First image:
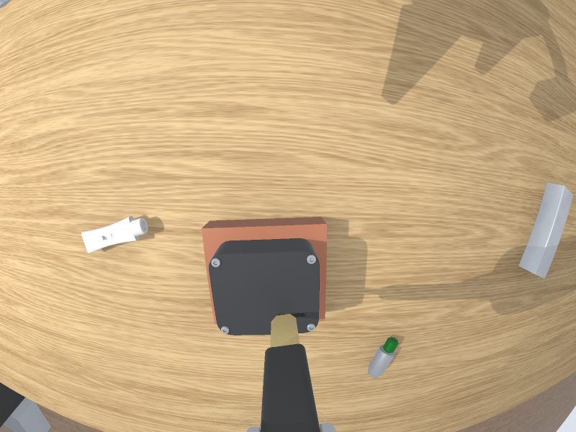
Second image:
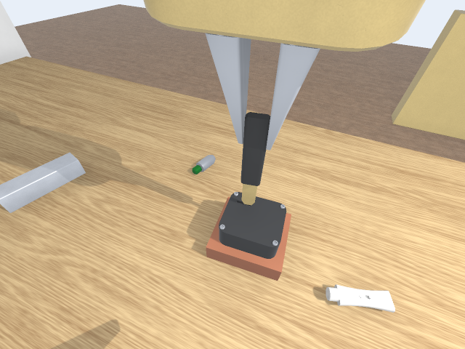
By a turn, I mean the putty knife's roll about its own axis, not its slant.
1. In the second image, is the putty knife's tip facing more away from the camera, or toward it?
Away
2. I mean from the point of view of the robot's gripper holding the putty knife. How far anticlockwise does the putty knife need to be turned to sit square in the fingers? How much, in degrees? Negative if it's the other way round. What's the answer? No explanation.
-6
